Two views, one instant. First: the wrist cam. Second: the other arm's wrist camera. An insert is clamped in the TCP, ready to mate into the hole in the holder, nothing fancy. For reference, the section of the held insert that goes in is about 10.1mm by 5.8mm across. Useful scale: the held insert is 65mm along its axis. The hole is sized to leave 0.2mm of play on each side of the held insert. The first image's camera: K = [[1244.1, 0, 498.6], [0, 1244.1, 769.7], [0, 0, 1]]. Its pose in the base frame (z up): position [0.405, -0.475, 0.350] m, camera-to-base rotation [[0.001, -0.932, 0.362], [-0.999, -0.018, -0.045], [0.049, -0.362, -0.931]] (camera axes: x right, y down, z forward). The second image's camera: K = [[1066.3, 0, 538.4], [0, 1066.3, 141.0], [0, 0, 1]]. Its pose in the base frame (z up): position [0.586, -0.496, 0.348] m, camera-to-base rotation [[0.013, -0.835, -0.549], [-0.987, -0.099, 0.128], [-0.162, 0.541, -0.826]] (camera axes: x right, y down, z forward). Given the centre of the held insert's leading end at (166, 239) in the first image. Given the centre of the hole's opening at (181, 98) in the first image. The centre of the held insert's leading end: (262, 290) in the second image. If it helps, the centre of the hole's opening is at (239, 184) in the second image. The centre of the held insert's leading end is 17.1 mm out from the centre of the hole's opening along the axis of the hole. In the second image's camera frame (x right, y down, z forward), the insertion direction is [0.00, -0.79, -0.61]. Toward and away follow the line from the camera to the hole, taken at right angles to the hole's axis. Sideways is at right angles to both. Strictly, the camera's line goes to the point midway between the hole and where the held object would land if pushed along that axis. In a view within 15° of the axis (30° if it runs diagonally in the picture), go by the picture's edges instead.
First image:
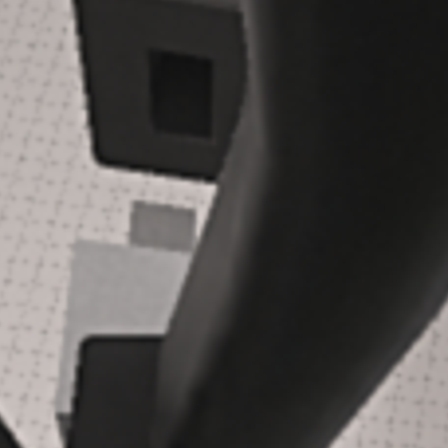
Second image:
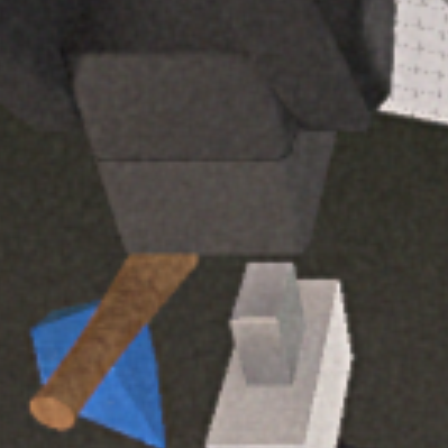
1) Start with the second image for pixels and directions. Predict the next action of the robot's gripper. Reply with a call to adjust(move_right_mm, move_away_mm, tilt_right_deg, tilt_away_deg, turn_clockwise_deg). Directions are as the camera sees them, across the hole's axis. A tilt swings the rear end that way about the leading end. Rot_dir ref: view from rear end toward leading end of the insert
adjust(0.1, 0.0, 0, 0, 0)
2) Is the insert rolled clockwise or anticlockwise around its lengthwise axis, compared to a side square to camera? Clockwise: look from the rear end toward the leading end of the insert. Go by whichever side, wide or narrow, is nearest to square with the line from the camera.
anticlockwise
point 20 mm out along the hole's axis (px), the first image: (165, 264)
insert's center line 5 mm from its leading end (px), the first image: (162, 282)
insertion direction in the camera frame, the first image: [0.00, -0.96, 0.29]
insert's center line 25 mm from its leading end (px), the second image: (291, 417)
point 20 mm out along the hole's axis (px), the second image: (266, 306)
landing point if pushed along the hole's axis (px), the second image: (238, 184)
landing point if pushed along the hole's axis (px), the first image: (180, 98)
